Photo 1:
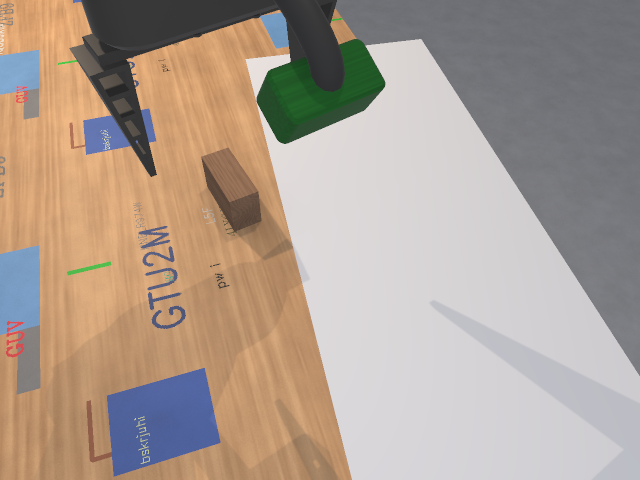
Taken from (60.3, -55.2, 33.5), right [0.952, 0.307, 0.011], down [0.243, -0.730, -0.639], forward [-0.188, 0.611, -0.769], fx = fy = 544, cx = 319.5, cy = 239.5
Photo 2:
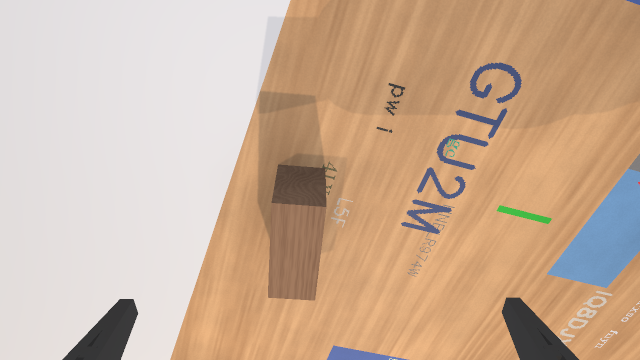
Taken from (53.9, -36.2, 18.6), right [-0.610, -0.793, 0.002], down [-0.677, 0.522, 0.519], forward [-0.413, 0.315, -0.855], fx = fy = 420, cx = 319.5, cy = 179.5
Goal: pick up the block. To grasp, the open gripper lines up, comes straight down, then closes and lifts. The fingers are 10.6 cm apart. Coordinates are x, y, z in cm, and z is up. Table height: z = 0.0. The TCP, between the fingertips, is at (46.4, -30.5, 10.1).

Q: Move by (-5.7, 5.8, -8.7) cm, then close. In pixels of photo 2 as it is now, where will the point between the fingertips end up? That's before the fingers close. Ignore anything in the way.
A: (300, 286)

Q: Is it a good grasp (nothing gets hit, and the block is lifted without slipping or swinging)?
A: No.
